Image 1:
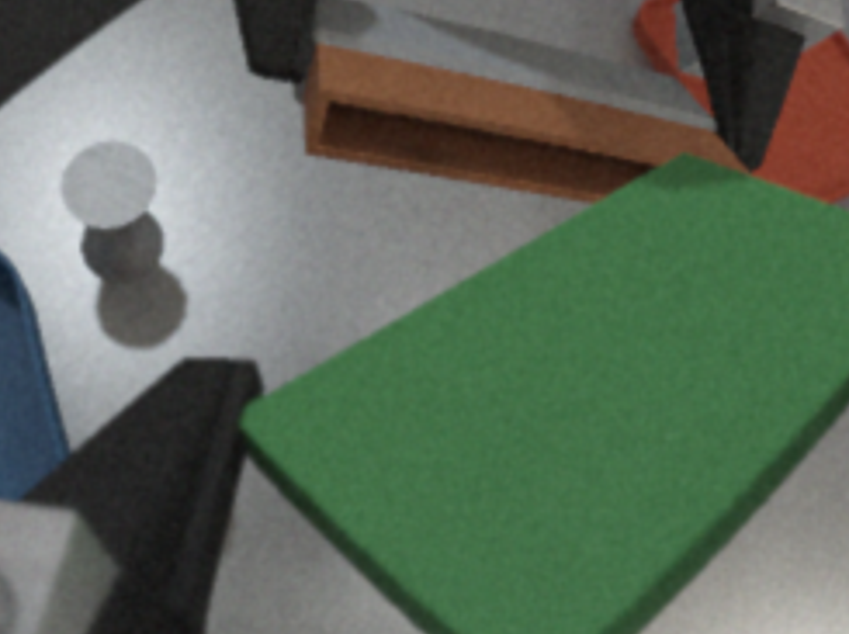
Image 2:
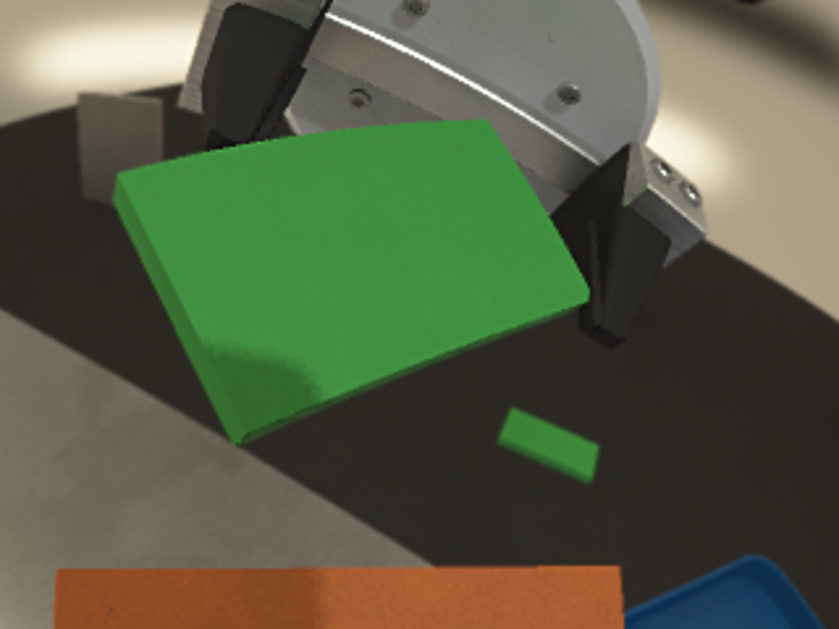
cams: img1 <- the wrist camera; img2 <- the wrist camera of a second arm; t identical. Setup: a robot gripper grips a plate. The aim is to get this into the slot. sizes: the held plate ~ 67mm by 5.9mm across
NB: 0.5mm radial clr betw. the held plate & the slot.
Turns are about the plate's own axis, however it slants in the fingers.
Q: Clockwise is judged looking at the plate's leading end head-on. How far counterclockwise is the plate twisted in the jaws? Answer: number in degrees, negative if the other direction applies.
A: -4
